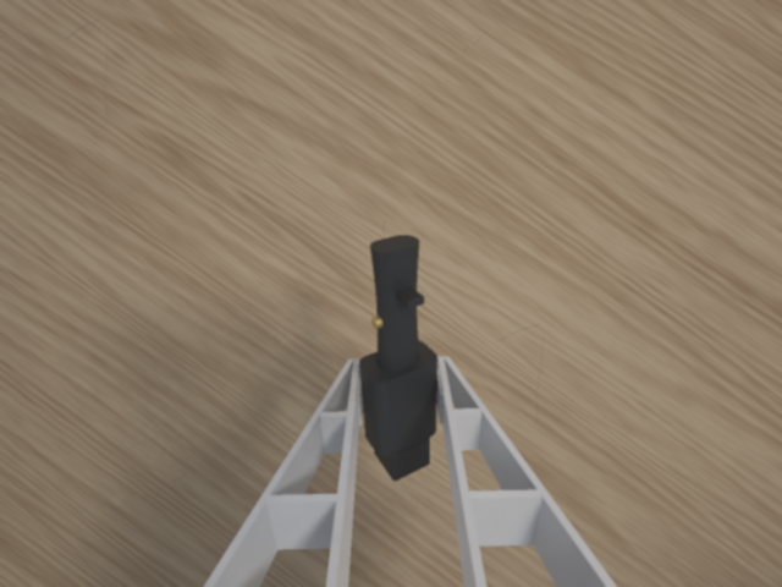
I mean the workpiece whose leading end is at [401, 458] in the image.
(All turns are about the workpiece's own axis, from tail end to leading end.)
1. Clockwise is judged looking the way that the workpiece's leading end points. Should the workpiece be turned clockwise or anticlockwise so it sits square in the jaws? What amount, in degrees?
Clockwise, 29°
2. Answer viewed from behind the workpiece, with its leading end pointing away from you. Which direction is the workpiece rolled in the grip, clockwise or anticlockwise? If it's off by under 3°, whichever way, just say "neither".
Anticlockwise
